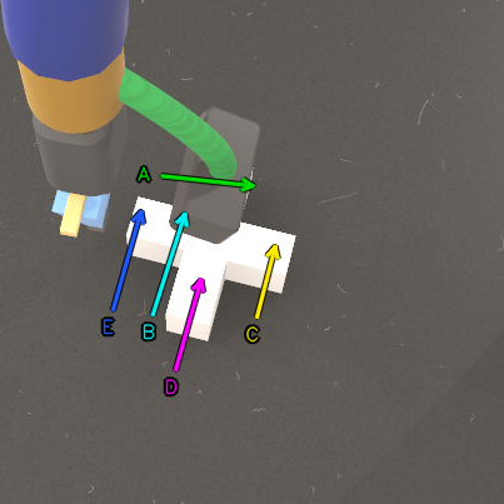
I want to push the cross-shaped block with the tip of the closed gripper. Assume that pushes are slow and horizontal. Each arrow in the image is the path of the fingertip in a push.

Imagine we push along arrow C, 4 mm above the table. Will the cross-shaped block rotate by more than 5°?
Yes
